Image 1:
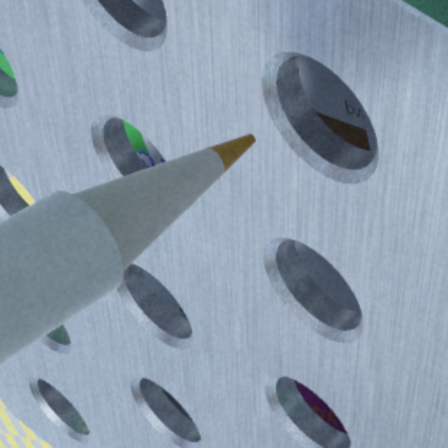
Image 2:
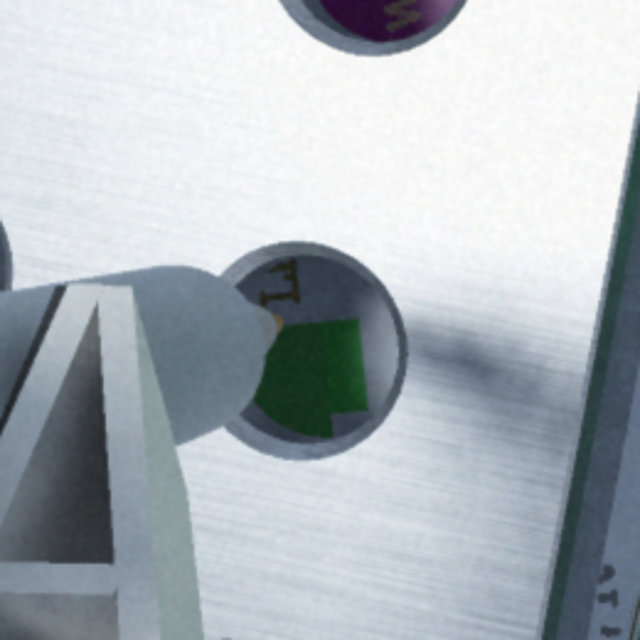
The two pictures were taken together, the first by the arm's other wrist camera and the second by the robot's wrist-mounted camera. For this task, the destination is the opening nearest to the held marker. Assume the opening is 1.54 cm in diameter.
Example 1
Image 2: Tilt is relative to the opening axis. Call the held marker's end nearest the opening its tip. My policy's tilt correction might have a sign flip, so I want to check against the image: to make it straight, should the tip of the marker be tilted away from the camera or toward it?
The tip should be tilted toward the camera.
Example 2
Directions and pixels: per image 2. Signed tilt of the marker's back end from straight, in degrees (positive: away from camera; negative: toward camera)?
-7.8°
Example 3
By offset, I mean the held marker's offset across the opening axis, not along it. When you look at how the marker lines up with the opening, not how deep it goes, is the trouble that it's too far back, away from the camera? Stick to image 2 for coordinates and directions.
No
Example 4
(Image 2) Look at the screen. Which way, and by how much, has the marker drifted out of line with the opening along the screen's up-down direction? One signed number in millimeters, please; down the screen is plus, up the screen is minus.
-2.5 mm
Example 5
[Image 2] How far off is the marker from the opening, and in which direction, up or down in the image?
2.5 mm up
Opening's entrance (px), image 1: (319, 119)
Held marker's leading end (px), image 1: (252, 138)
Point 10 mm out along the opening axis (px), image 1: (261, 167)
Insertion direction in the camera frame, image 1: [0.61, -0.61, 0.51]
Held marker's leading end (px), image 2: (275, 322)
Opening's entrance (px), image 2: (299, 351)
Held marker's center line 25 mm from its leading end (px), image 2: (174, 352)
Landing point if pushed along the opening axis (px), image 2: (316, 314)
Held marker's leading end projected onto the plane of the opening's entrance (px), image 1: (298, 101)
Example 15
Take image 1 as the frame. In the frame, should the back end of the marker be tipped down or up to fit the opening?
down
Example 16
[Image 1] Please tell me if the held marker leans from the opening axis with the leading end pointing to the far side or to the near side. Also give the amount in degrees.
Far side, 5.8°
